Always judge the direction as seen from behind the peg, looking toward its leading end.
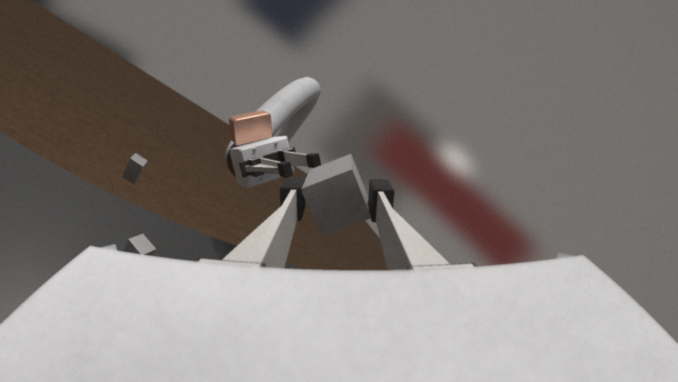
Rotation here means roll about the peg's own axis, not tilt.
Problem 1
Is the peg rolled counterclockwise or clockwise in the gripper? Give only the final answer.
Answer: Counterclockwise
